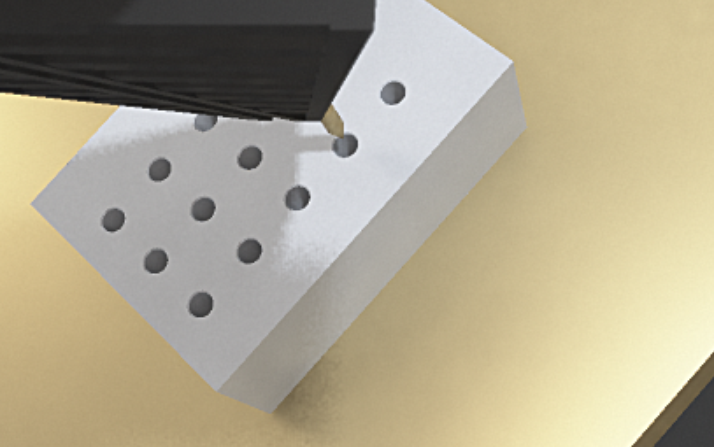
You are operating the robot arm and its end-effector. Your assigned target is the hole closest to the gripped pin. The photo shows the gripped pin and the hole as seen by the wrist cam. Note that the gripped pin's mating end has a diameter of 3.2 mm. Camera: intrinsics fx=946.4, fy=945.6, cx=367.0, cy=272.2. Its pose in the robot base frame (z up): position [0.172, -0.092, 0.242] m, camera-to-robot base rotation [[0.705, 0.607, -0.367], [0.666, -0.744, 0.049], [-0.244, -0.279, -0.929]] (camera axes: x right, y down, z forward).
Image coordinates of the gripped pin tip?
(342, 137)
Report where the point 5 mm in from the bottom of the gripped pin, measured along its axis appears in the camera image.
(334, 125)
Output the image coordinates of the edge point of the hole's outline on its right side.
(357, 143)
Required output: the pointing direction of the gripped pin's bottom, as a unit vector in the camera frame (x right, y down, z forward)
[0.25, 0.27, 0.93]
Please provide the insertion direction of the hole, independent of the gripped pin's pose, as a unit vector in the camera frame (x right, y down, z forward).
[0.24, 0.28, 0.93]
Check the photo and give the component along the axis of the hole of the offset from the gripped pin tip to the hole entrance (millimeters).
1.9
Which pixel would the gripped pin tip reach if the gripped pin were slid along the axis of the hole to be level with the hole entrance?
(345, 142)
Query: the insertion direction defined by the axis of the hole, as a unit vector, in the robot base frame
[0.00, 0.00, -1.00]
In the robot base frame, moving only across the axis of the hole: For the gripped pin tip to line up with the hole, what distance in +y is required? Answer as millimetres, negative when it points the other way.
-0.4
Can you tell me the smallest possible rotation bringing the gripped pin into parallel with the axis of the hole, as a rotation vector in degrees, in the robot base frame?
[0, 0, 0]
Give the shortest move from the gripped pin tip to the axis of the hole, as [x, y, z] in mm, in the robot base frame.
[0.3, -0.4, 0.0]
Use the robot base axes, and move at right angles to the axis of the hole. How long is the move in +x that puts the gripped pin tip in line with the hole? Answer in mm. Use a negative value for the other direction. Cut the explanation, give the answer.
0.3
